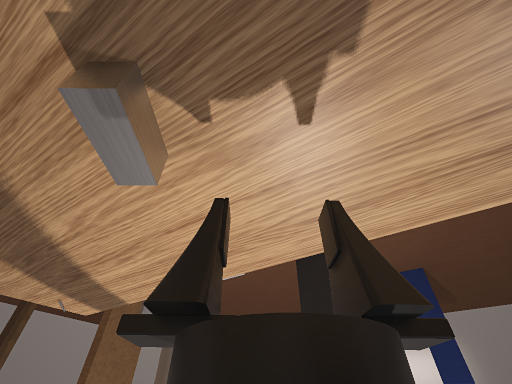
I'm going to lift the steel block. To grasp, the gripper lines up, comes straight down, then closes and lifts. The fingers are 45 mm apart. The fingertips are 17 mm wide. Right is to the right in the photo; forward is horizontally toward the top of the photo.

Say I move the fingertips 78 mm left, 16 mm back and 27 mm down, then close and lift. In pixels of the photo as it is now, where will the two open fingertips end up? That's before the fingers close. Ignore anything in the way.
(107, 188) and (181, 190)

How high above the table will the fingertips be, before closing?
15 mm

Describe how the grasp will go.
The fingers miss it, and close on air.

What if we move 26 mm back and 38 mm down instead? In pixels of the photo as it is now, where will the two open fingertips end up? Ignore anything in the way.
(237, 186) and (304, 187)
